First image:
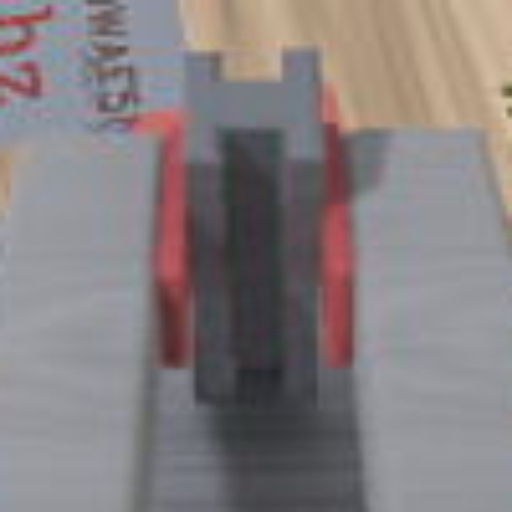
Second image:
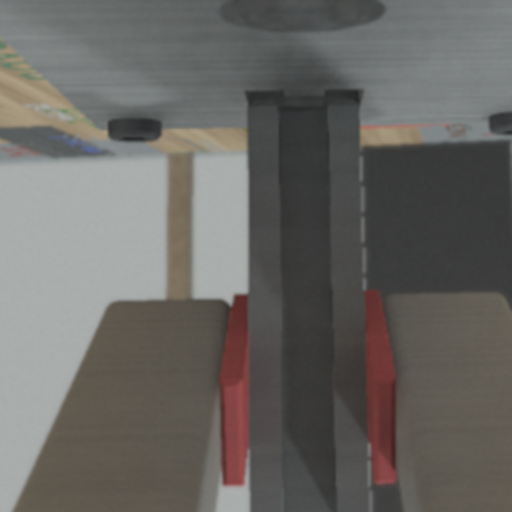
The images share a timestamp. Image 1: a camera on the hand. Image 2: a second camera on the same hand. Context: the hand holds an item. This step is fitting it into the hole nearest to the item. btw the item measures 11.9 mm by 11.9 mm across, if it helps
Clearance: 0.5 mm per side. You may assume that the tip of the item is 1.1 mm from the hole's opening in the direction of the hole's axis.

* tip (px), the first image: (257, 348)
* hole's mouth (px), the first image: (255, 346)
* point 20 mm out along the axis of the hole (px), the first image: (253, 244)
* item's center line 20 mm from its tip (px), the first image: (255, 246)
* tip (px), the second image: (303, 109)
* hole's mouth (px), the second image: (304, 101)
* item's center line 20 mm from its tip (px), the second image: (306, 293)
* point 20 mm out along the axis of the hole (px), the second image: (307, 283)
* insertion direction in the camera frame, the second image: [-0.02, -0.98, 0.22]
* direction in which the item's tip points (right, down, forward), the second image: [-0.02, -0.98, 0.22]
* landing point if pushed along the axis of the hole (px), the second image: (303, 99)
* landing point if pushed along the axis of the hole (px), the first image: (257, 353)
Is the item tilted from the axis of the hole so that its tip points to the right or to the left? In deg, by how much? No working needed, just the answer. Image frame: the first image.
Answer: 0 degrees
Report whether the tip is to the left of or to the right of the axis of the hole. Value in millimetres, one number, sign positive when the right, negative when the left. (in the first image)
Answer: 0.1
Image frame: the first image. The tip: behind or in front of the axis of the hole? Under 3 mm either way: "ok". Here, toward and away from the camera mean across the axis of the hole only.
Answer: ok
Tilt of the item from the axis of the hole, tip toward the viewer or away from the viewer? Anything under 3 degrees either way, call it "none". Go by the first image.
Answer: none
